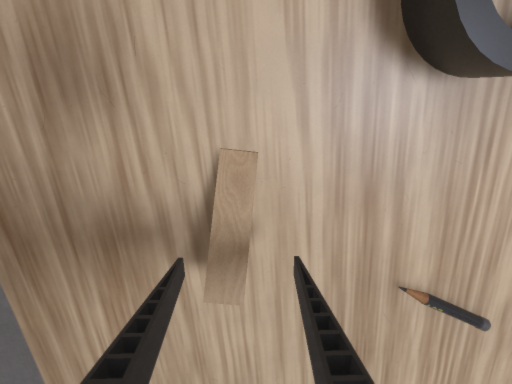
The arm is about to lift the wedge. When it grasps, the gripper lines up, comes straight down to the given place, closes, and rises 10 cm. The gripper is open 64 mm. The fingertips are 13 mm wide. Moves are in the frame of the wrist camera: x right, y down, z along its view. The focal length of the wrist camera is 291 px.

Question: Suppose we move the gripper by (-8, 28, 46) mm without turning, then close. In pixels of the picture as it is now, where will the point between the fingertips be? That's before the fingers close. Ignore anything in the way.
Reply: (231, 287)

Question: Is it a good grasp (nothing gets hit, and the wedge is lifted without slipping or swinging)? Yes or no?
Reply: No

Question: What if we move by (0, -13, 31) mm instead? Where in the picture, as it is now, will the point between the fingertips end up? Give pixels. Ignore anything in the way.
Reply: (241, 235)

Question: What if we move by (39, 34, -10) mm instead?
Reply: (308, 333)
